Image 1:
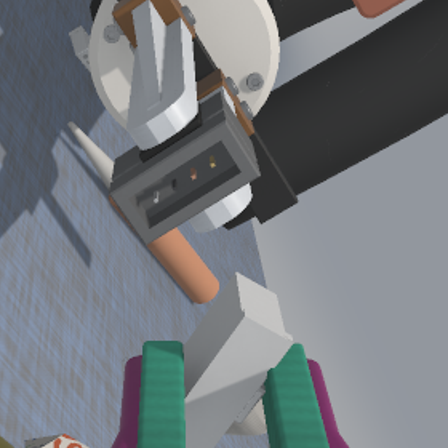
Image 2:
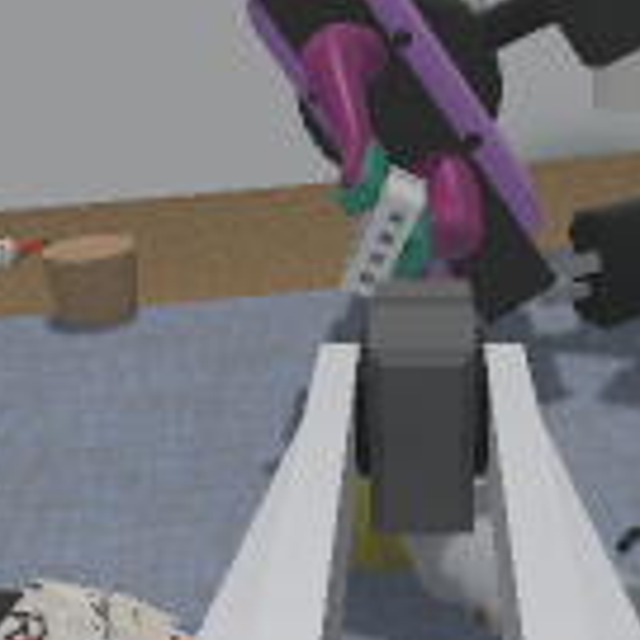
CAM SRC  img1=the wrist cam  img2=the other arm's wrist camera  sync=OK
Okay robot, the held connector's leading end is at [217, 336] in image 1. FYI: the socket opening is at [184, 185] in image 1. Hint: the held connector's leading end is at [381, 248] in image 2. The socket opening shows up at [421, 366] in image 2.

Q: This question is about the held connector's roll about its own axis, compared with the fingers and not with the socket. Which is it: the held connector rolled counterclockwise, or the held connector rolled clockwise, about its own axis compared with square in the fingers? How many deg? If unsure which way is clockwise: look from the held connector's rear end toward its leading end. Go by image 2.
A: Clockwise, 30.2°
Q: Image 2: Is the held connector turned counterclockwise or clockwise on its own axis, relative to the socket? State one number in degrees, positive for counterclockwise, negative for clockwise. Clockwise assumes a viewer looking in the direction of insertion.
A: 25.8
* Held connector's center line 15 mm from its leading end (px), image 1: [222, 390]
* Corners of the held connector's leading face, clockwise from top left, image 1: [235, 270], [276, 293], [200, 397], [161, 377]
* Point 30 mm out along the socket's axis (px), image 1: [186, 247]
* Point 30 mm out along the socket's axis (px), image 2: [421, 288]
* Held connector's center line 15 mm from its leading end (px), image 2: [384, 222]
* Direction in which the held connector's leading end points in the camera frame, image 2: [0.00, 0.20, -0.98]
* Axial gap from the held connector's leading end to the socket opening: 49.3 mm
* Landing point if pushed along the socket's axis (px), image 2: [369, 364]
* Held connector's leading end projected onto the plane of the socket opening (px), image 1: [206, 214]
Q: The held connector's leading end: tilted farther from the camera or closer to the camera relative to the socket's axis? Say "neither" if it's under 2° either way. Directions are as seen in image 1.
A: neither
